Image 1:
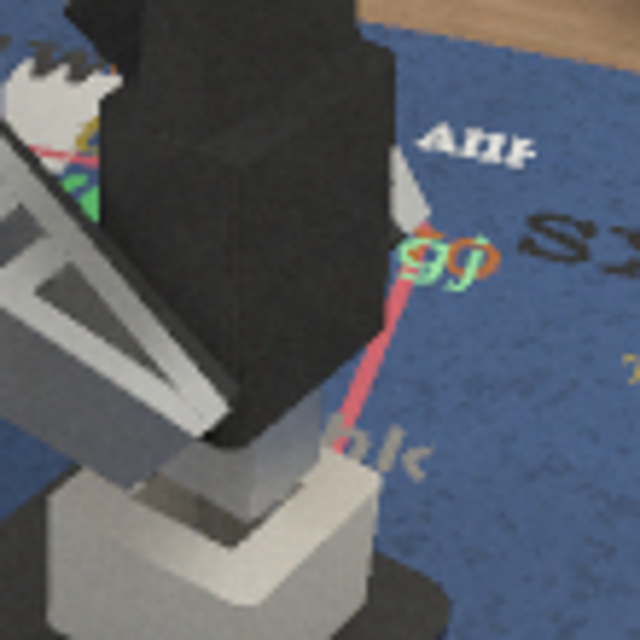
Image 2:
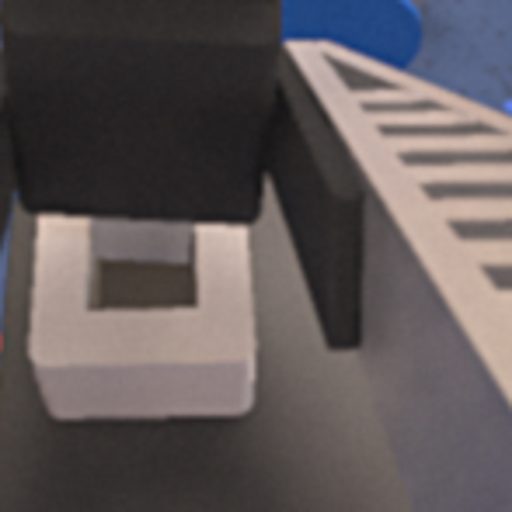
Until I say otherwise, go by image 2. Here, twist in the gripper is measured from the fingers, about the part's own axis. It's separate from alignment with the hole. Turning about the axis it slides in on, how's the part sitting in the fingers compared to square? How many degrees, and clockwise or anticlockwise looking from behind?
4 degrees clockwise

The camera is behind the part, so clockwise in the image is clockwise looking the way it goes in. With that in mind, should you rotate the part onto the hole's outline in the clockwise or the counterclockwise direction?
Rotate it in the counterclockwise direction.

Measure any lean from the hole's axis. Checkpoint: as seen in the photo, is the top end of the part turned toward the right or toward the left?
right

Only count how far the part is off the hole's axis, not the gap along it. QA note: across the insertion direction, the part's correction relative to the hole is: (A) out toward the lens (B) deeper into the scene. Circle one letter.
A

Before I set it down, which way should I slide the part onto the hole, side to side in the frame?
Left

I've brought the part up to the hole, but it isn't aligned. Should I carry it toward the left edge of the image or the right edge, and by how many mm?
The left edge, 0.6 mm

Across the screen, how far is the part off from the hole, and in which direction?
0.6 mm to the right
